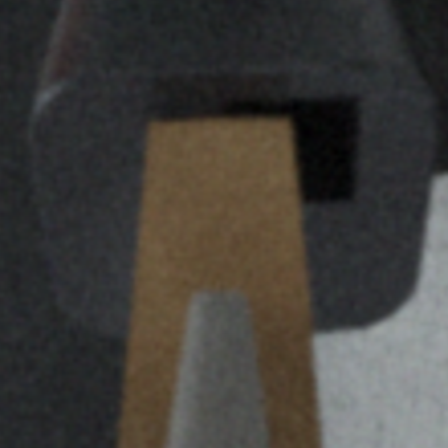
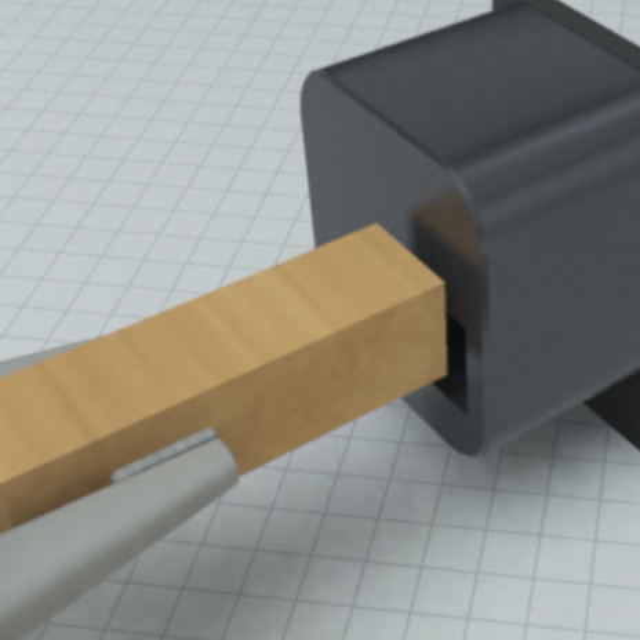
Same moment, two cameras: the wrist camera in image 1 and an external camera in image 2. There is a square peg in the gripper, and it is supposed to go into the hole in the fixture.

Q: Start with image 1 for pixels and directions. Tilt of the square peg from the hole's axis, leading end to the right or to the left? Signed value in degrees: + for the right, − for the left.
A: 0.0
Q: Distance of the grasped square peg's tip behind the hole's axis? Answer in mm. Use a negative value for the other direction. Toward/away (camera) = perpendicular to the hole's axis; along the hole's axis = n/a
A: 0
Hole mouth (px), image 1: [292, 153]
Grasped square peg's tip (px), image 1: [220, 175]
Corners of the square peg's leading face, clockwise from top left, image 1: [149, 121], [289, 119], [284, 223], [155, 225]
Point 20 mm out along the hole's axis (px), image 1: [302, 246]
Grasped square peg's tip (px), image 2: [411, 299]
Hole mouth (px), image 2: [433, 343]
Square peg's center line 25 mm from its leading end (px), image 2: [276, 360]
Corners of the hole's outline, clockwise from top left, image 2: [398, 269], [466, 328], [468, 417], [403, 356]
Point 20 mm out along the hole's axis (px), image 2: [331, 392]
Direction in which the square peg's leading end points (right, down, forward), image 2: [0.78, -0.36, 0.51]
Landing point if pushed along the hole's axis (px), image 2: [427, 291]
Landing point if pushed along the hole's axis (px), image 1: [220, 161]
